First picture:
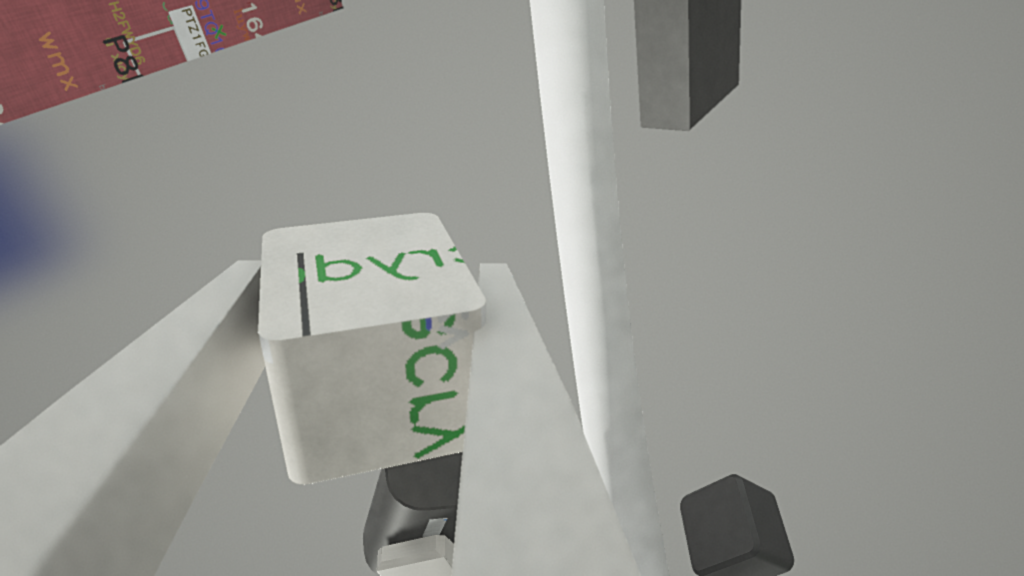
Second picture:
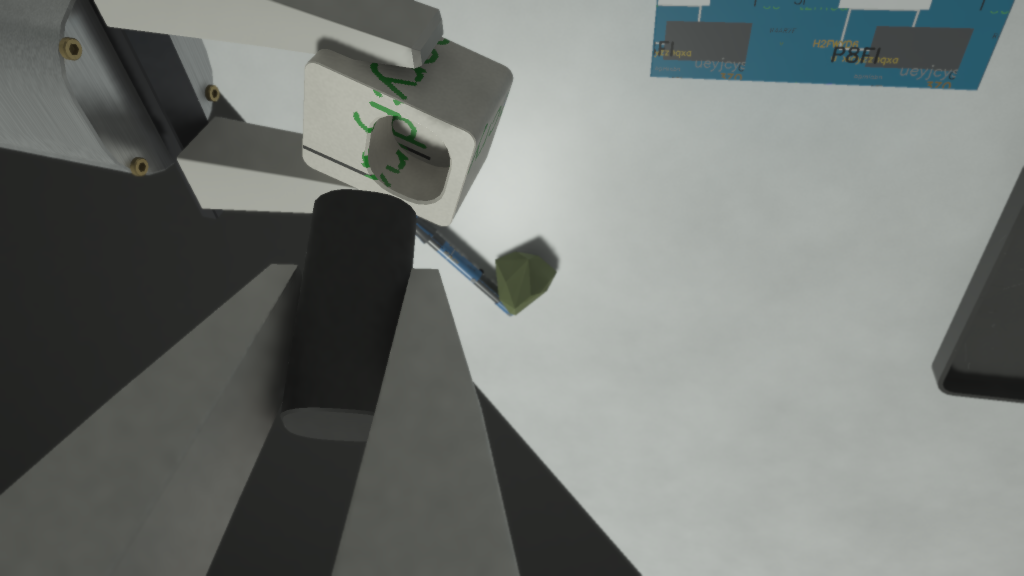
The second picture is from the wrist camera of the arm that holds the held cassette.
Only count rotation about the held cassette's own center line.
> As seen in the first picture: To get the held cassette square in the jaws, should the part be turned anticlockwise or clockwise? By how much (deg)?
10 degrees clockwise

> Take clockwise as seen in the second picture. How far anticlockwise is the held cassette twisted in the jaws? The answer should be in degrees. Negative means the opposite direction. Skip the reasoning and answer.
-10
